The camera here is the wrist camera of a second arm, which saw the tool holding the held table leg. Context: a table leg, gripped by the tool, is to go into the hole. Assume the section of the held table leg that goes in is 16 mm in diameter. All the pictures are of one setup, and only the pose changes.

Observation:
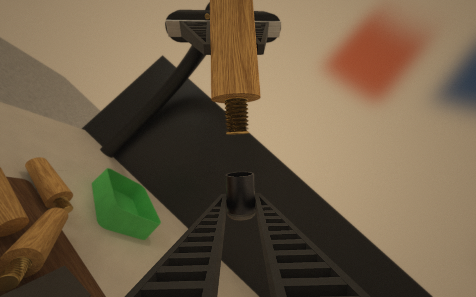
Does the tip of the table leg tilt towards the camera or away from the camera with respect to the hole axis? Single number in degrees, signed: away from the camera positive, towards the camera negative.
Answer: 0
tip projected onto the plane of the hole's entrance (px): (239, 174)
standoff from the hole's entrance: 26.9 mm

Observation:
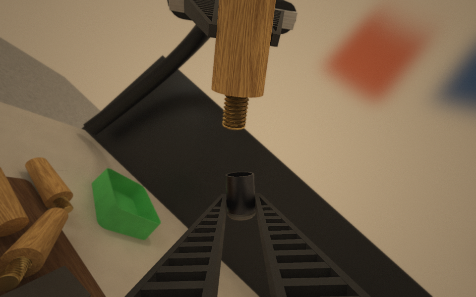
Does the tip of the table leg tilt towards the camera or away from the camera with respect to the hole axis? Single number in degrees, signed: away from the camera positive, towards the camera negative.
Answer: 24
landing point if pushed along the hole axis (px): (236, 173)
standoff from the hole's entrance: 32.5 mm

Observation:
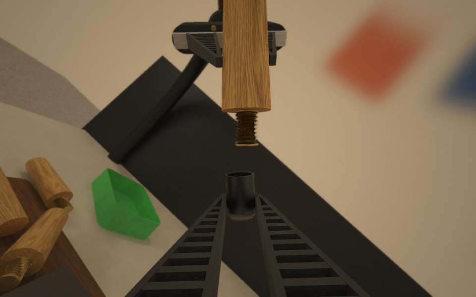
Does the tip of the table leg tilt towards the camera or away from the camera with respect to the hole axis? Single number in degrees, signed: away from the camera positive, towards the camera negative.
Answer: 2
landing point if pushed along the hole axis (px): (248, 173)
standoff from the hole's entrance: 19.0 mm

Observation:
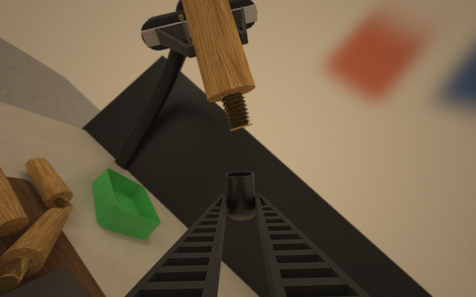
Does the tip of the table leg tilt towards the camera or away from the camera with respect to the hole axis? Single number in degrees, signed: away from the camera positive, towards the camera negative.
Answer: 2
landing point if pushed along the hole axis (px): (243, 174)
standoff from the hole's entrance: 30.6 mm

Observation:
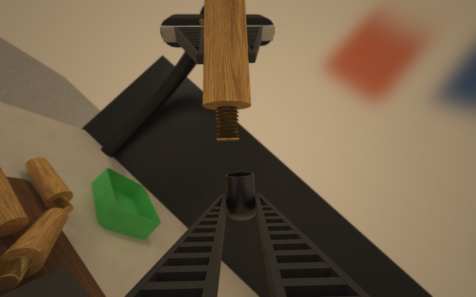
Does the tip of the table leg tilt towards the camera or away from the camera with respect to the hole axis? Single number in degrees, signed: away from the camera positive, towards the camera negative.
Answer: -2
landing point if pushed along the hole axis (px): (229, 174)
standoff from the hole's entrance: 23.1 mm

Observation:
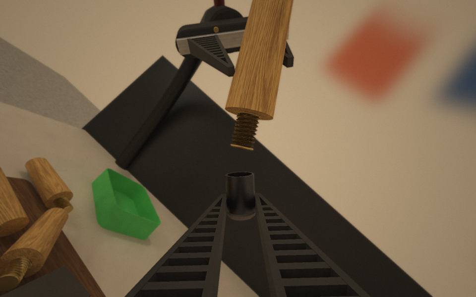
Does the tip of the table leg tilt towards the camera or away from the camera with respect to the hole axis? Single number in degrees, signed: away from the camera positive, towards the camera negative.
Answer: -3
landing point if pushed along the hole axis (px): (242, 174)
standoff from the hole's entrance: 17.4 mm

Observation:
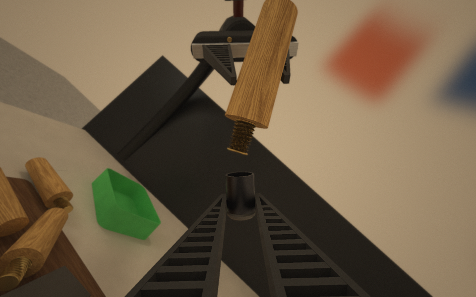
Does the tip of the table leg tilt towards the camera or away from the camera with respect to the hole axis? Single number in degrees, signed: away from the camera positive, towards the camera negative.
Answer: -3
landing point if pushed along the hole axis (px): (238, 171)
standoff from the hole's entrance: 14.0 mm

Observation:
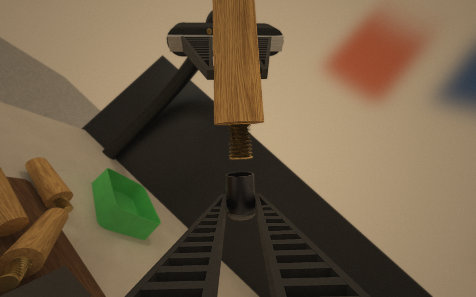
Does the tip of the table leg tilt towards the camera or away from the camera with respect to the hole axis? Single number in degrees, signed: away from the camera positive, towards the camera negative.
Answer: 0
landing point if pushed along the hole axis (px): (241, 174)
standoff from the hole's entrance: 10.8 mm
